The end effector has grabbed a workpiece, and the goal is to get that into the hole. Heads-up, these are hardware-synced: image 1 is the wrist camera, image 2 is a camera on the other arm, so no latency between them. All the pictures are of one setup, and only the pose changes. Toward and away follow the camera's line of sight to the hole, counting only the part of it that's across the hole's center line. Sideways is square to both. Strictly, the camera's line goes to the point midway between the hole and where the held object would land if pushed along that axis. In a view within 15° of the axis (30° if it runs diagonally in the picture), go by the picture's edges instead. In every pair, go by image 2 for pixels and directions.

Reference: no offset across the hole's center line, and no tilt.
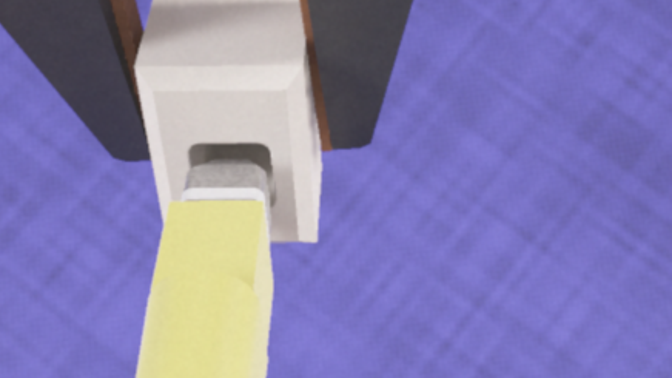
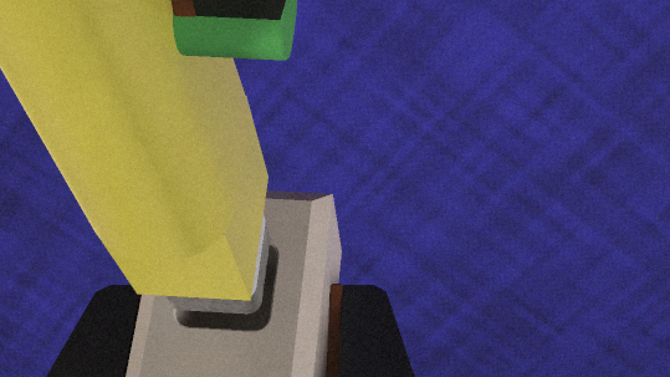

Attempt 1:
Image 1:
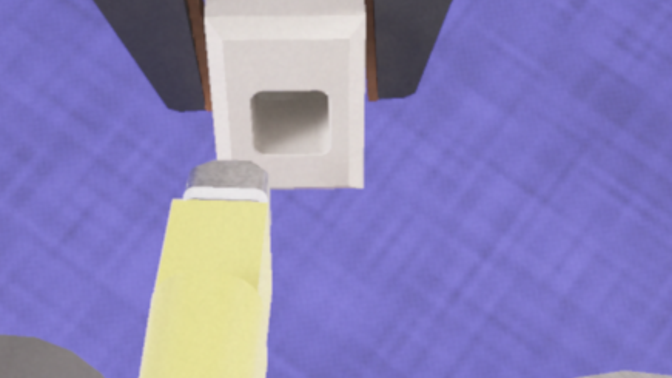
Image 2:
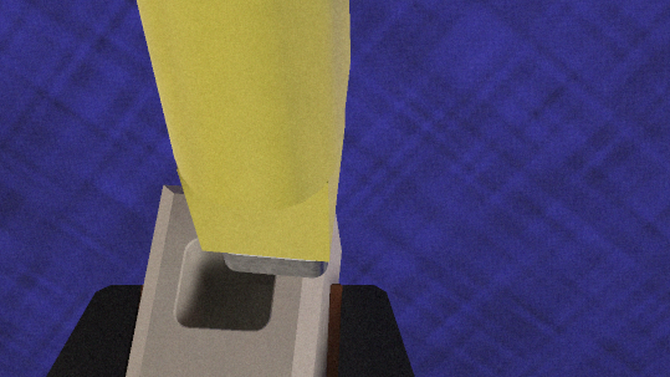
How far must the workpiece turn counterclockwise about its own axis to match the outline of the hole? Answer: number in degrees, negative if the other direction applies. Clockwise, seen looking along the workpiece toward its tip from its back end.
0
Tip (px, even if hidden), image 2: (283, 244)
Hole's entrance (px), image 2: (226, 283)
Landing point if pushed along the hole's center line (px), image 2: (294, 284)
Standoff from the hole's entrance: 9.2 mm

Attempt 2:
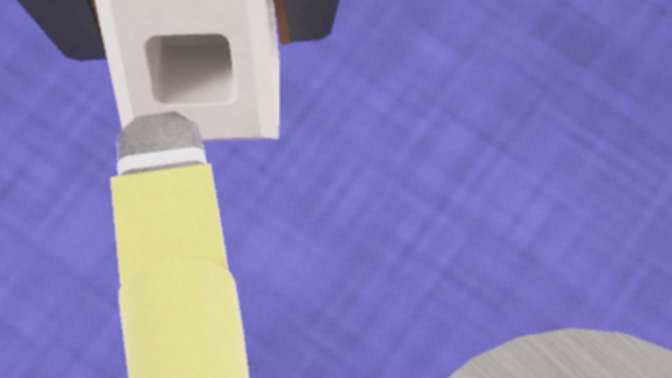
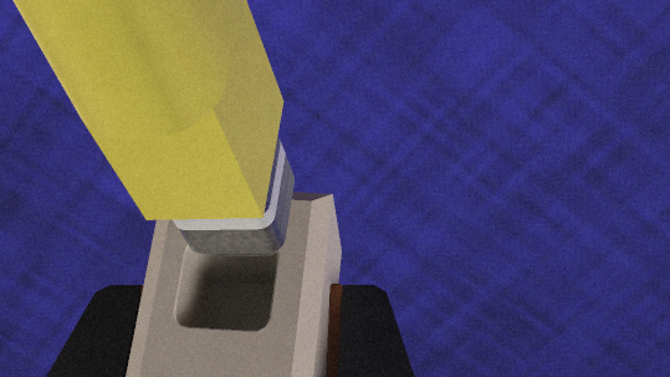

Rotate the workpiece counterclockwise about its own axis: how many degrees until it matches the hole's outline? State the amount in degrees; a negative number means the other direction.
0
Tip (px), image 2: (253, 232)
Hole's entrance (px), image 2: (226, 283)
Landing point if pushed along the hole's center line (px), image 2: (264, 263)
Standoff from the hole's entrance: 7.0 mm
